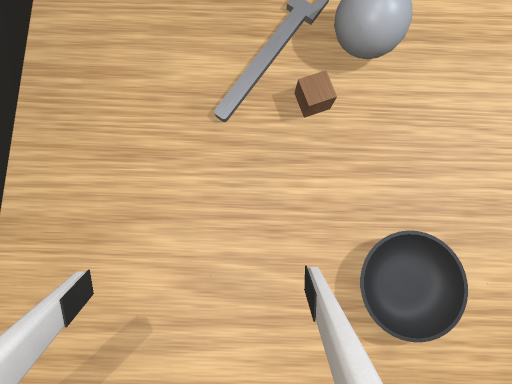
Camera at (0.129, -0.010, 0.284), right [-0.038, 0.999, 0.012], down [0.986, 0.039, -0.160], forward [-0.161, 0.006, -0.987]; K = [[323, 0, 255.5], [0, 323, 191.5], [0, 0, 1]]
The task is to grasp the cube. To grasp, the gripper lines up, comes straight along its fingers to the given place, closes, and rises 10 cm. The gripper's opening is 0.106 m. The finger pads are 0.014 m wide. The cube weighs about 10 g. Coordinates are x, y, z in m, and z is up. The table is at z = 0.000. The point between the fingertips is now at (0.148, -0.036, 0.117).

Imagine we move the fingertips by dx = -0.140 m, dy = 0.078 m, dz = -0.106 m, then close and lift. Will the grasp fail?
No

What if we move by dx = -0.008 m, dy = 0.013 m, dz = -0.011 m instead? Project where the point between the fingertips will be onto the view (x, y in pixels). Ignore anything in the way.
(228, 263)

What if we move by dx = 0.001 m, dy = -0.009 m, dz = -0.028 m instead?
(191, 275)

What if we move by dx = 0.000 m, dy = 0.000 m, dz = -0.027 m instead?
(206, 274)

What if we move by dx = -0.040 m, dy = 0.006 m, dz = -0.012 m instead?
(217, 204)
